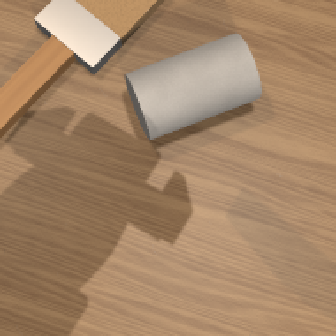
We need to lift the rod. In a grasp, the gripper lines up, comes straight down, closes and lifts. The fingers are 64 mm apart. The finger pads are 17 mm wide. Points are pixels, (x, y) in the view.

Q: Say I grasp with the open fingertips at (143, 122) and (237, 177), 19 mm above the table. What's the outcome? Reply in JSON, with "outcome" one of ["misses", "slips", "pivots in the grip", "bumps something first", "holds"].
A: {"outcome": "bumps something first"}
